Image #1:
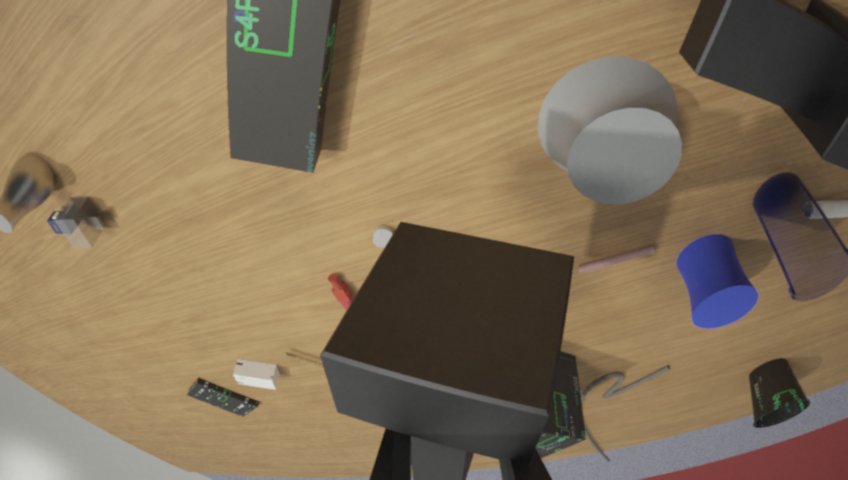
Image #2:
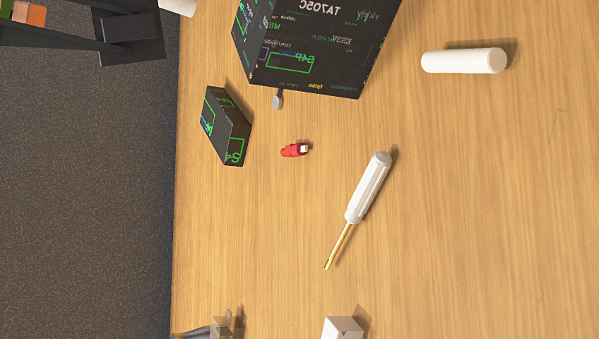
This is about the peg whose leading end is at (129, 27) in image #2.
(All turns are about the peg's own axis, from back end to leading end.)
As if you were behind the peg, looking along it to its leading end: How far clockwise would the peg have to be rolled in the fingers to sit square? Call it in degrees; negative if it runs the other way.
-20
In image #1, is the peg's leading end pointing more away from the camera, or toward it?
away
